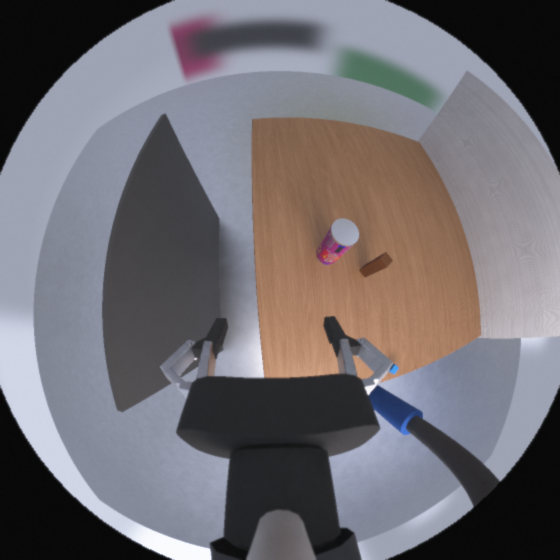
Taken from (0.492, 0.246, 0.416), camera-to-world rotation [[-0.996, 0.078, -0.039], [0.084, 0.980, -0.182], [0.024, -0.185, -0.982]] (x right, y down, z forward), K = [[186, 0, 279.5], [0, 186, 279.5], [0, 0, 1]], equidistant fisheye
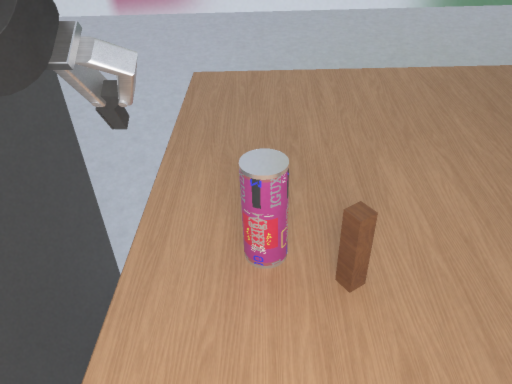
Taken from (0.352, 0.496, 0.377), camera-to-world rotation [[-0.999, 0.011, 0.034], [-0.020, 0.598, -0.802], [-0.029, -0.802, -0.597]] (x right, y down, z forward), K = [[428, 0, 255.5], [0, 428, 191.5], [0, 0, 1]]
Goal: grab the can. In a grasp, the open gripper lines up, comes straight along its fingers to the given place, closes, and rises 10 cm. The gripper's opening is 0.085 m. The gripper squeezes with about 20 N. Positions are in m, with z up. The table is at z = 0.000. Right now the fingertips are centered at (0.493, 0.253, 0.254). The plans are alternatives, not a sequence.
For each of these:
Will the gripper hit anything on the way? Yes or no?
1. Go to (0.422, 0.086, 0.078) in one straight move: Yes
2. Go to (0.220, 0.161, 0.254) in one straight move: No
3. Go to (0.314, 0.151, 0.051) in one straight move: Yes
